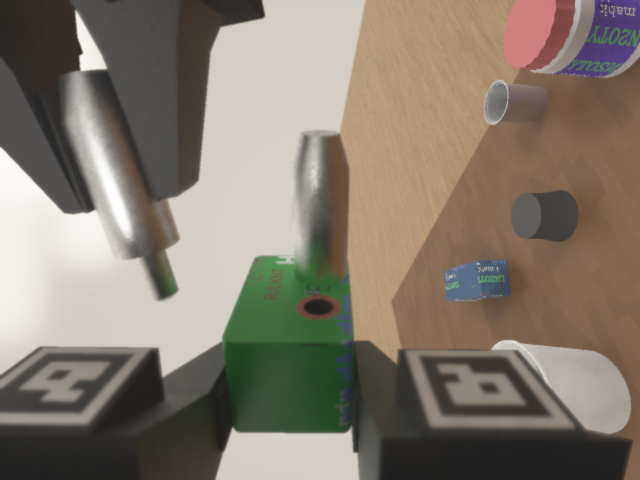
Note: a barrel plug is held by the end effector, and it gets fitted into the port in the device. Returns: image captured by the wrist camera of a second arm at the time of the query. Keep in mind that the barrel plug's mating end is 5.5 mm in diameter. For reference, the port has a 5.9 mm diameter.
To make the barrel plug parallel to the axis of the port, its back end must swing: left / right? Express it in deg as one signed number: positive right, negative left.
9
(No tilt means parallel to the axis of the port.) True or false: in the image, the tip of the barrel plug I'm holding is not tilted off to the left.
True
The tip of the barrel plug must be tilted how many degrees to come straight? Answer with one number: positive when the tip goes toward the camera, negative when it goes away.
-5°
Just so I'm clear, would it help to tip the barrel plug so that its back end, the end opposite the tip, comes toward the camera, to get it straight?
Yes
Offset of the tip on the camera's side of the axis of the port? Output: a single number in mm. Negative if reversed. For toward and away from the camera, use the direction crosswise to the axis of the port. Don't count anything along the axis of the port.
-10
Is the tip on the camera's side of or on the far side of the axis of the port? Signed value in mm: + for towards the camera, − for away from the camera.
-10
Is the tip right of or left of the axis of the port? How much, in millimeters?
Left, 29 mm
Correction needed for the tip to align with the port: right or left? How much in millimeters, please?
Right, 29 mm
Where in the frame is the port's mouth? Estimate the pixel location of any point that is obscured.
(318, 307)
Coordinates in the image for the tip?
(166, 296)
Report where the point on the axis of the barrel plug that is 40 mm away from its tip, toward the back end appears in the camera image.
(90, 86)
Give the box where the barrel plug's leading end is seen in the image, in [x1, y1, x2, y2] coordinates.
[156, 292, 175, 301]
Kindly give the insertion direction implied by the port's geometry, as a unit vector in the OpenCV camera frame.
[0.00, 0.92, 0.40]
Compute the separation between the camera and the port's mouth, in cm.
7.9 cm
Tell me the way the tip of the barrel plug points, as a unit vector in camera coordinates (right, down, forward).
[0.17, 0.92, 0.35]
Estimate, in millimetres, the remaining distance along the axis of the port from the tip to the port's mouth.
1 mm
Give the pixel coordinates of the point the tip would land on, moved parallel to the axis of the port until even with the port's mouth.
(166, 298)
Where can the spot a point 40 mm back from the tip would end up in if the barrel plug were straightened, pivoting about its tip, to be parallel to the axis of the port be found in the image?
(126, 83)
